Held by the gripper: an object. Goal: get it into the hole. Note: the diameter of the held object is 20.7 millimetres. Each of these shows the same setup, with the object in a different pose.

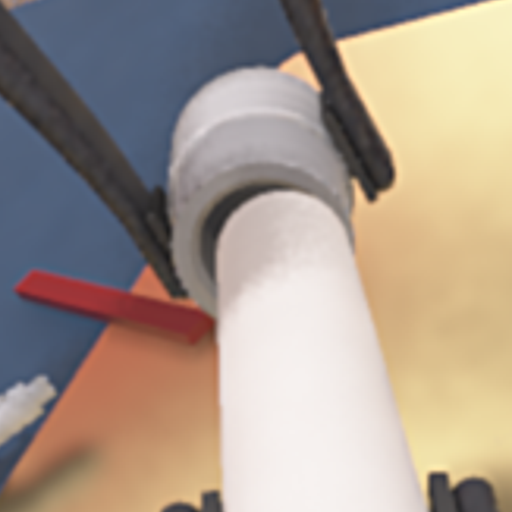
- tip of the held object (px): (283,257)
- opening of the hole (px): (263,248)
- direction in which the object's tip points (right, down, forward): [-0.04, -0.46, 0.89]
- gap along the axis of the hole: 8.6 mm

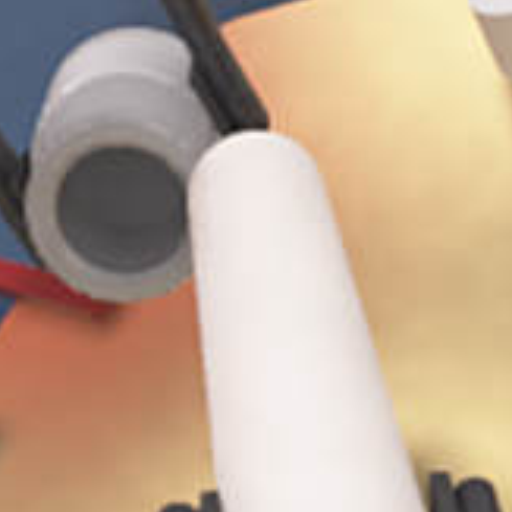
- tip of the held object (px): (256,197)
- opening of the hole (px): (122,214)
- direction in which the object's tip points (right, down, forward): [-0.08, -0.56, 0.83]
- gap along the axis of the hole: 0.8 mm

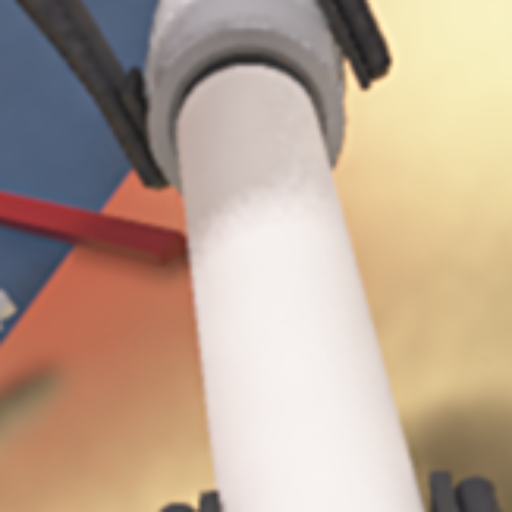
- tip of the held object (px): (247,132)
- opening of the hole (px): (247,125)
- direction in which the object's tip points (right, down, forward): [-0.10, -0.65, 0.75]
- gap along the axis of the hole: 3.3 mm

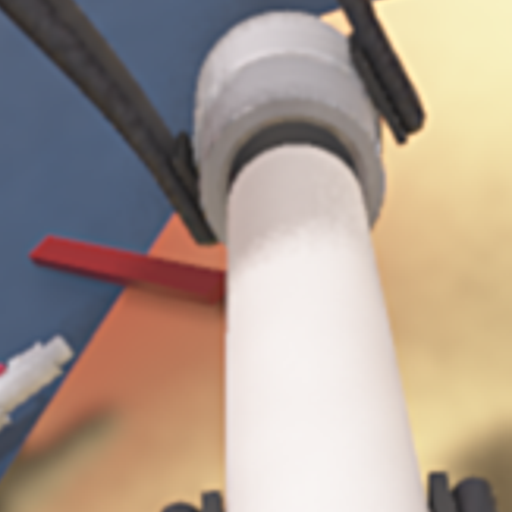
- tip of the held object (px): (295,211)
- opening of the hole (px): (293,188)
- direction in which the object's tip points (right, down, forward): [-0.02, -0.53, 0.85]
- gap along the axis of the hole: 10.1 mm
